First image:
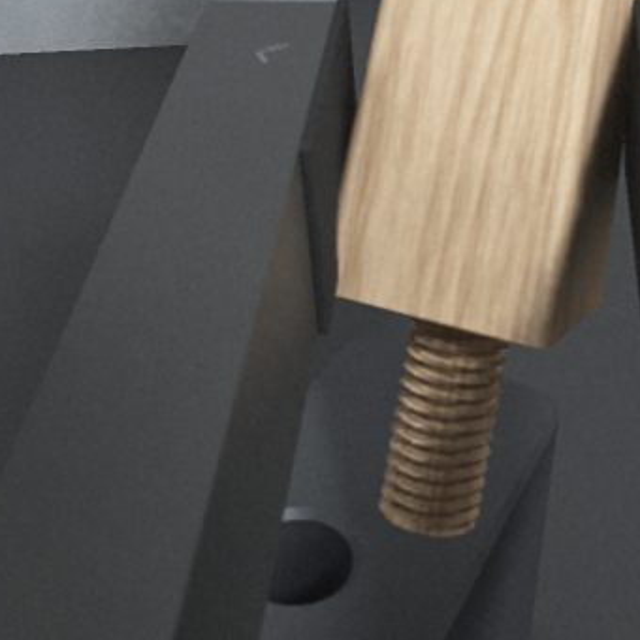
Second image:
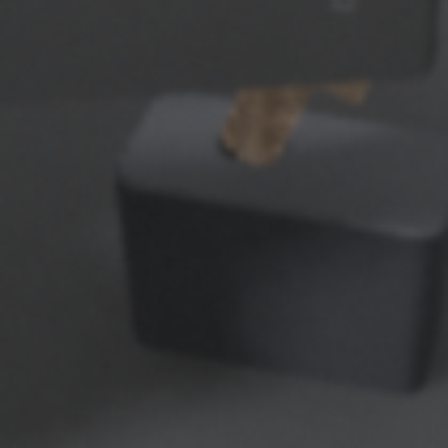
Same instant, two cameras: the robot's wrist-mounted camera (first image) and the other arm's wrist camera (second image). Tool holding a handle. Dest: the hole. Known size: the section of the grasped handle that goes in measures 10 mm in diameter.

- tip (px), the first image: x=427, y=515
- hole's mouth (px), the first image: x=297, y=554
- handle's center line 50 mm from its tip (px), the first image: x=515, y=15
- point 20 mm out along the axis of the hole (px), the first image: x=298, y=406
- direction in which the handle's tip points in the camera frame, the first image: [-0.17, 0.97, 0.15]
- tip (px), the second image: x=249, y=143
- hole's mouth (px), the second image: x=253, y=140
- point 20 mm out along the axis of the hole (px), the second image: x=251, y=36
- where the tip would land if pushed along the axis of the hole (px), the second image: x=250, y=186
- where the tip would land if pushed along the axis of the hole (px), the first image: x=423, y=575
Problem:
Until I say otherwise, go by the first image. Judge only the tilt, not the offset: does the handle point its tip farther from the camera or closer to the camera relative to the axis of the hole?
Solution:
closer
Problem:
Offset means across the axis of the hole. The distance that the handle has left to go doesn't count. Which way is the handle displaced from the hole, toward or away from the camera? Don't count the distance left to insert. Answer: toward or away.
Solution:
toward
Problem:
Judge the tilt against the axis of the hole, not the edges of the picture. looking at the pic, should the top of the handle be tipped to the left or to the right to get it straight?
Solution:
left
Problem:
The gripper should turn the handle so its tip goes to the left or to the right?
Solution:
So the tip goes to the right.
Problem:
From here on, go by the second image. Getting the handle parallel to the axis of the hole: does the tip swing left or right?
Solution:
right
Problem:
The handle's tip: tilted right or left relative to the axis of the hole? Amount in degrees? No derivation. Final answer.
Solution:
left, 22.3°
